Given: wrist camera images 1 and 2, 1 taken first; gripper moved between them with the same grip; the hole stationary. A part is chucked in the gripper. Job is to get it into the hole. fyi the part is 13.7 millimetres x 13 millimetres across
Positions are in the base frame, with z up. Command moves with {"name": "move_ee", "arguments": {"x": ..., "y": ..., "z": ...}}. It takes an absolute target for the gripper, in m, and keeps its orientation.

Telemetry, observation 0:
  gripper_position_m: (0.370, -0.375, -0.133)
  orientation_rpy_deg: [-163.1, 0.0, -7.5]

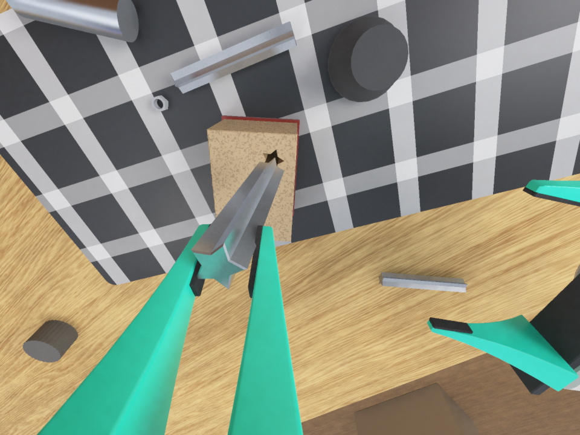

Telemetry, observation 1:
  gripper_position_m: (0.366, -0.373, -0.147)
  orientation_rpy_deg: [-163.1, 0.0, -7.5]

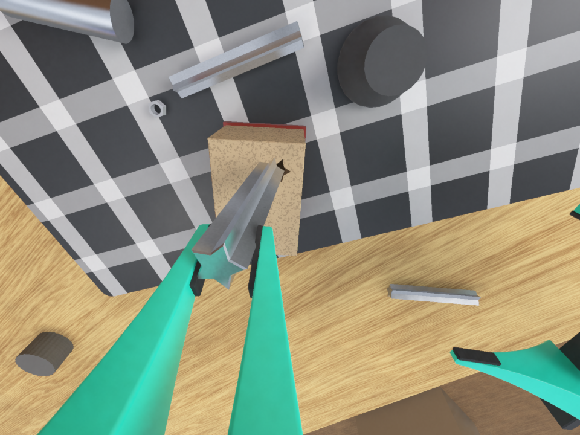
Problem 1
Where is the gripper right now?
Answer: (0.366, -0.373, -0.147)
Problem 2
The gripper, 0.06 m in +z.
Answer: {"name": "move_ee", "arguments": {"x": 0.366, "y": -0.373, "z": -0.087}}
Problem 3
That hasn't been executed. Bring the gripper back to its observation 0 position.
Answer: {"name": "move_ee", "arguments": {"x": 0.370, "y": -0.375, "z": -0.133}}
